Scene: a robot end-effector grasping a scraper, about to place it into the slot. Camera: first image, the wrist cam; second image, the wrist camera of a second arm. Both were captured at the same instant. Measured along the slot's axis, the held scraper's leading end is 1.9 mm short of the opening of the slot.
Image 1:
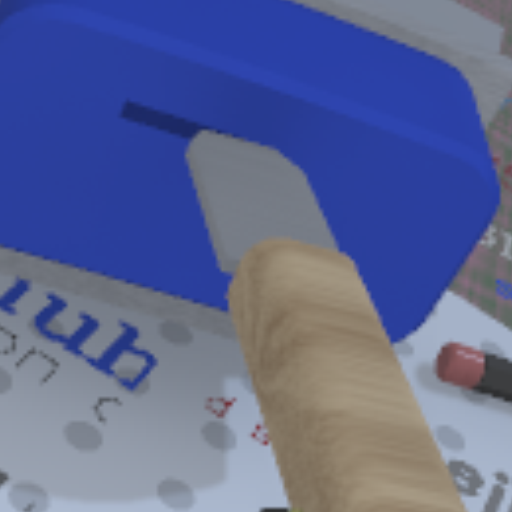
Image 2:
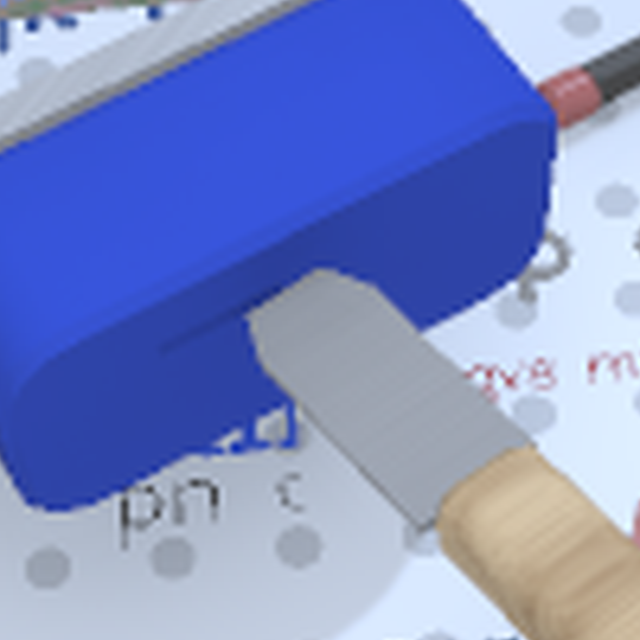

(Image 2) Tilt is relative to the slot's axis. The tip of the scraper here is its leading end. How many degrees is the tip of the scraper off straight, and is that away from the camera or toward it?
7°, away from the camera
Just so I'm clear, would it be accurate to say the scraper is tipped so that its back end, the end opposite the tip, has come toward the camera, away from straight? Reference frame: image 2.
Yes
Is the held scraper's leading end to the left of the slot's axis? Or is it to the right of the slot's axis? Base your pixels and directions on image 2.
right
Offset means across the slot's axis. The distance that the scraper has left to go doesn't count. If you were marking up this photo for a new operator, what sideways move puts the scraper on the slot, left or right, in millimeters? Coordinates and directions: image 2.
Left, 9.2 mm
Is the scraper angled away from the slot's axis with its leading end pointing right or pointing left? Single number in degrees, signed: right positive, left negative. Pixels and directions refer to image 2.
-8
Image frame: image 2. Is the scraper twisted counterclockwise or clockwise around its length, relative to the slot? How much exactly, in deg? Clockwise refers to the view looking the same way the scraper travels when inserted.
counterclockwise, 1°
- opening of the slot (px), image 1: [181, 127]
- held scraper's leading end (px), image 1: [236, 141]
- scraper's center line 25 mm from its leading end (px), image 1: [264, 214]
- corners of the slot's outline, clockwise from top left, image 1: [126, 100], [243, 138], [235, 154], [119, 116]
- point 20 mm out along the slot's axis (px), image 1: [178, 195]
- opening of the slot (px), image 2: [222, 318]
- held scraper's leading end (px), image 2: [283, 293]
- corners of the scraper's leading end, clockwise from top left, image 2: [246, 314], [319, 267], [320, 272], [247, 319]
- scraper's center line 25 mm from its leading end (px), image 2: [391, 402]
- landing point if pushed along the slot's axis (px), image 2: [277, 283]
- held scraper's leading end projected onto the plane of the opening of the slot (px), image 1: [236, 135]
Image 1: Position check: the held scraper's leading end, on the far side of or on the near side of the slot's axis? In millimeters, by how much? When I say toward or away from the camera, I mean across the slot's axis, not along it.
far side, 1.5 mm
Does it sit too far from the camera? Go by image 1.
Yes.
